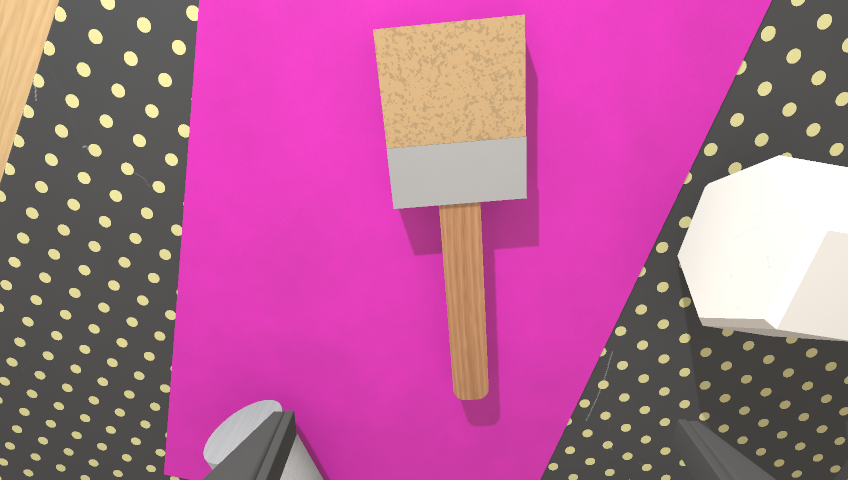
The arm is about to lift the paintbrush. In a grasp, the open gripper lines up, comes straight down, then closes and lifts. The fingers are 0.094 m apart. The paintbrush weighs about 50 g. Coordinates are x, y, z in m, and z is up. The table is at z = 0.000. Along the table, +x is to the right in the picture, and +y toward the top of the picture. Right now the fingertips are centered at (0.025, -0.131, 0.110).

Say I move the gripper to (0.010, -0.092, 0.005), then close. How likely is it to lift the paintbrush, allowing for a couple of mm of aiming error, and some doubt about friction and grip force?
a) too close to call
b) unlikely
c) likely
c
